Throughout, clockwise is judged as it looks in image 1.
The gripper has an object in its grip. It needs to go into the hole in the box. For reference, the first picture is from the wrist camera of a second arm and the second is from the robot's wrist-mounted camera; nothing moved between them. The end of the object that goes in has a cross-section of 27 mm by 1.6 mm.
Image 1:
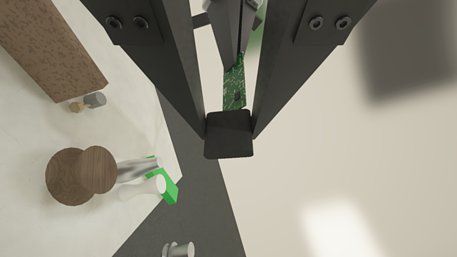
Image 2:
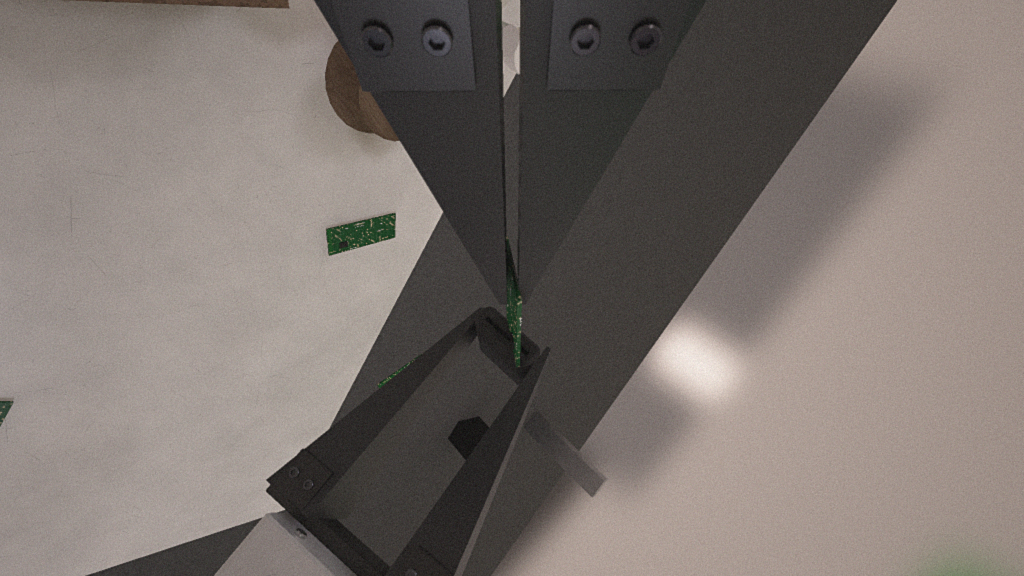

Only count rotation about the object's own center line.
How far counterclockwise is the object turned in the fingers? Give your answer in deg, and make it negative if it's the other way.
-10
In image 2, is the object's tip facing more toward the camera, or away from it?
Away
